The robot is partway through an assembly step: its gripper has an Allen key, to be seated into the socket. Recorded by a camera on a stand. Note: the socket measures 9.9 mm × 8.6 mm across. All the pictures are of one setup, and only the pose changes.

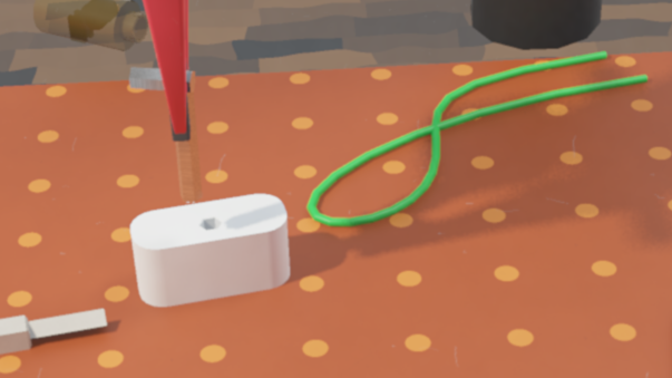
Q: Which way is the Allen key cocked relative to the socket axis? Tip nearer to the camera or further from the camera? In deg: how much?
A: 0°
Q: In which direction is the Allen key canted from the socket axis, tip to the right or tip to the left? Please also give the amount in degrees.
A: Left, 1°
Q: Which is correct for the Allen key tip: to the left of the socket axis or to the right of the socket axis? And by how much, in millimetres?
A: Left, 7 mm
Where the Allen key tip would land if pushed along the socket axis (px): (195, 235)

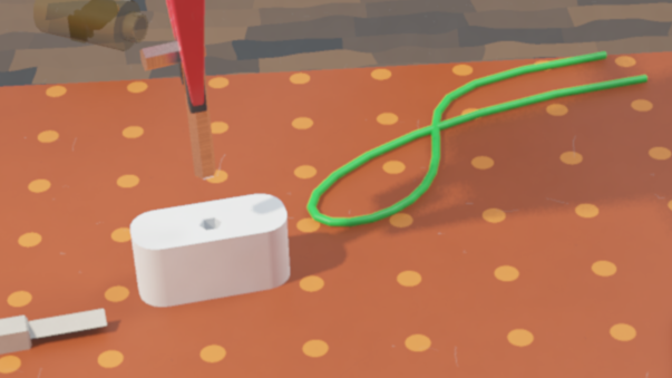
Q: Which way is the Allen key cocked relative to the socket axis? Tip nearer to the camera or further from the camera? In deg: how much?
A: Nearer, 7°
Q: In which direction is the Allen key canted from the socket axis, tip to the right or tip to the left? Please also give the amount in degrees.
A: Right, 1°
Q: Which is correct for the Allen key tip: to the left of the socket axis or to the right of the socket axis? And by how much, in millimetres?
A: 0 mm
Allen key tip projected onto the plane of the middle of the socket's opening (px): (210, 225)

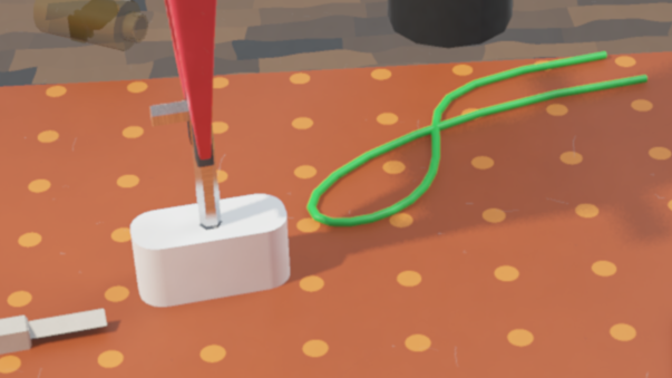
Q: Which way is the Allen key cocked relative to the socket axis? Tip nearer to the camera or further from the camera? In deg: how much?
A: 0°
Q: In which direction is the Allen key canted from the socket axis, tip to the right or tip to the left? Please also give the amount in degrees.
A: 0°
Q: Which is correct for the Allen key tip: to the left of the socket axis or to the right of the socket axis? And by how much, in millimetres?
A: 0 mm
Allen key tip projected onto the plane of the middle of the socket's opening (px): (210, 223)

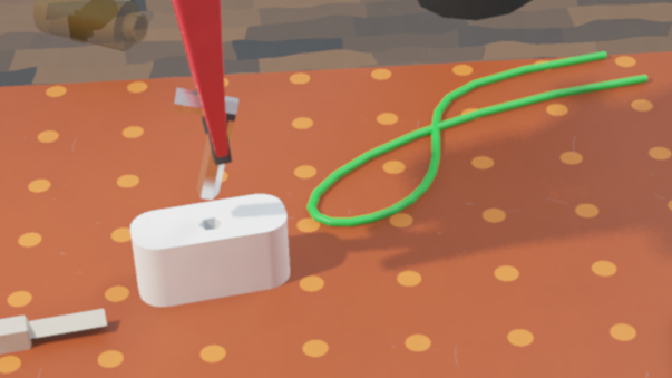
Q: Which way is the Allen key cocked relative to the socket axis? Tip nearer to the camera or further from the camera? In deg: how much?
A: Further, 19°
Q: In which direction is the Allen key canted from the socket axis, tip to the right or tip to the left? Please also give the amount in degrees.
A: Left, 10°
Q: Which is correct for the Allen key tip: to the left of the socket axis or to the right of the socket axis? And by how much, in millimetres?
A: 0 mm
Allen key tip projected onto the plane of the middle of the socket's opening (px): (210, 220)

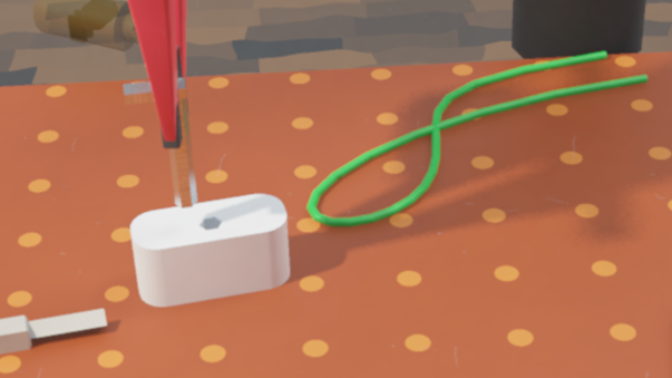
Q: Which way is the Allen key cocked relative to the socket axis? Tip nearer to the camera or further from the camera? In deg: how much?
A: 0°
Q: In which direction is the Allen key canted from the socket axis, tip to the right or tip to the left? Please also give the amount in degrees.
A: 0°
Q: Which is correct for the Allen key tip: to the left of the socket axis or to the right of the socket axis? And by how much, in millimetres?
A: Left, 10 mm
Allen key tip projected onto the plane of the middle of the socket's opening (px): (188, 226)

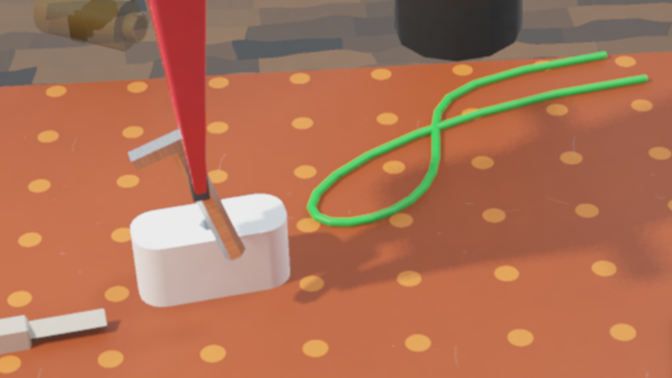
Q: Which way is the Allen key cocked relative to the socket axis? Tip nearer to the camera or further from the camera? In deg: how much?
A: Nearer, 9°
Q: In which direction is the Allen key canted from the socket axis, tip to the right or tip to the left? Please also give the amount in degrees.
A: Right, 19°
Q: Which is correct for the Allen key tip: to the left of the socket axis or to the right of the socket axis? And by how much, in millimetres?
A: Right, 9 mm
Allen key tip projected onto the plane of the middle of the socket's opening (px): (236, 260)

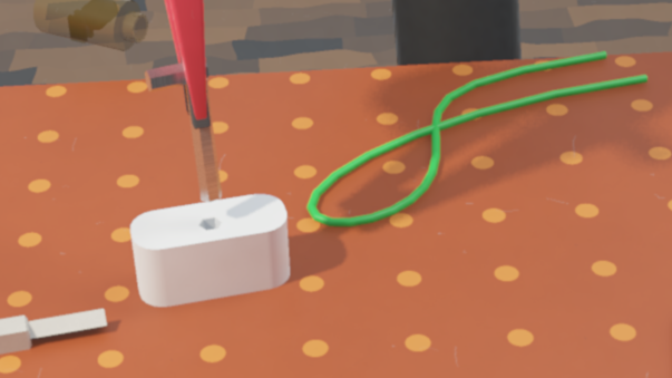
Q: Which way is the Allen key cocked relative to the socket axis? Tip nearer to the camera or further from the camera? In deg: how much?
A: Nearer, 13°
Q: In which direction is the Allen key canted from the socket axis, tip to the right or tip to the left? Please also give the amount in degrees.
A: Right, 2°
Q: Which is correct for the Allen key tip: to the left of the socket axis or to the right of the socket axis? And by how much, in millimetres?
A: Right, 1 mm
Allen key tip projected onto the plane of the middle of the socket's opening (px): (213, 220)

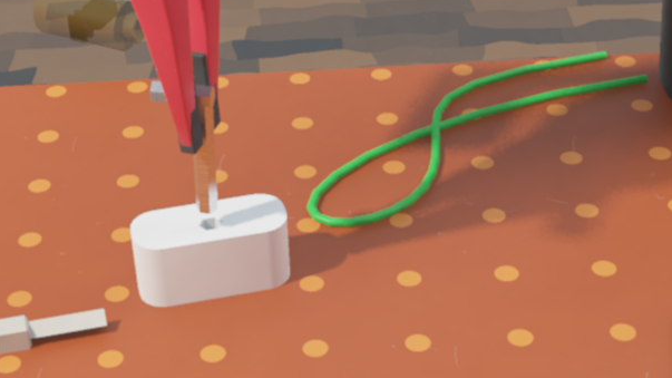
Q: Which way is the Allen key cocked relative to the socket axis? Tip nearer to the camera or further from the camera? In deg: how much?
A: Further, 1°
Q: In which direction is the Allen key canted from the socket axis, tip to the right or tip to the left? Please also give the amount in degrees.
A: Left, 2°
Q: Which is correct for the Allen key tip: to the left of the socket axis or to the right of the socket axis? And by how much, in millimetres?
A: Left, 1 mm
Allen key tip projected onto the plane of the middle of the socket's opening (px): (208, 227)
